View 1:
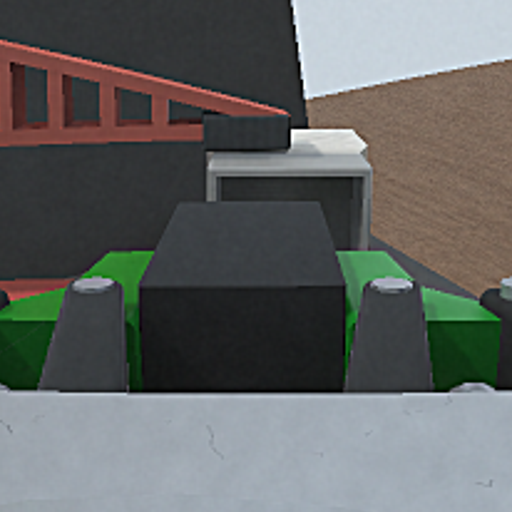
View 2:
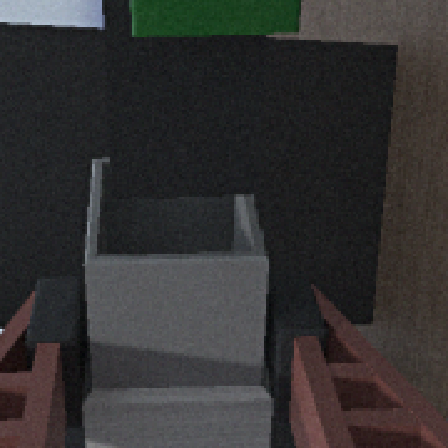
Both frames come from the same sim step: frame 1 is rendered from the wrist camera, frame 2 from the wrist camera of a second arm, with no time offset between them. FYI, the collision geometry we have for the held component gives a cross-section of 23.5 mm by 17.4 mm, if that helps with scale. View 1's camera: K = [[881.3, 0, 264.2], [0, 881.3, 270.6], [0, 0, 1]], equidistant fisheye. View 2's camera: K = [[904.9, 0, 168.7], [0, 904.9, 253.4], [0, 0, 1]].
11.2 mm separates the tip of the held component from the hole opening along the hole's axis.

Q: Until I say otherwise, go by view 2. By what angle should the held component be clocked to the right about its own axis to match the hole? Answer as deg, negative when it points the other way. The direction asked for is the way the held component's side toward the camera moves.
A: 0
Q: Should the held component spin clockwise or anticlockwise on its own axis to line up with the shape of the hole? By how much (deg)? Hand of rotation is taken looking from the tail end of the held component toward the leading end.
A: 0 degrees
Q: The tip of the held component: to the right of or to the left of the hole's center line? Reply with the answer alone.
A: Right
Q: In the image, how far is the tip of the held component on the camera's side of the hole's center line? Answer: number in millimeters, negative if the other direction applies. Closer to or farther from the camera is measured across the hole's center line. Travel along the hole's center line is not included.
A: +7
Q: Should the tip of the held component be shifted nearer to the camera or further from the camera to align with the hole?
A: Further
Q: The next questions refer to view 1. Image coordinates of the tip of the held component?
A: [249, 251]
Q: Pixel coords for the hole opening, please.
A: [289, 231]
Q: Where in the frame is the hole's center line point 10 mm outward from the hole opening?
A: [291, 244]
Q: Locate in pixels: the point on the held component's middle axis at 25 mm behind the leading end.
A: [247, 293]
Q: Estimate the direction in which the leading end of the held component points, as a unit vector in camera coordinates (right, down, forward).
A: [0.00, -0.26, 0.97]
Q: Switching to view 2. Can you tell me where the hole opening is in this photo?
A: [172, 203]
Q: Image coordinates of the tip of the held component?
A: [180, 153]
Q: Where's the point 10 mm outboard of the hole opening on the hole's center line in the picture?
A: [171, 138]
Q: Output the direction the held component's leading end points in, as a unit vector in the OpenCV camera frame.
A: [0.01, 0.84, 0.54]
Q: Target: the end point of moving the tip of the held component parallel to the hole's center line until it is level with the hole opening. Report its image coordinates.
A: [181, 228]
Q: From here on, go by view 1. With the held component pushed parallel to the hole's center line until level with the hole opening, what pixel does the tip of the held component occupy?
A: [250, 236]
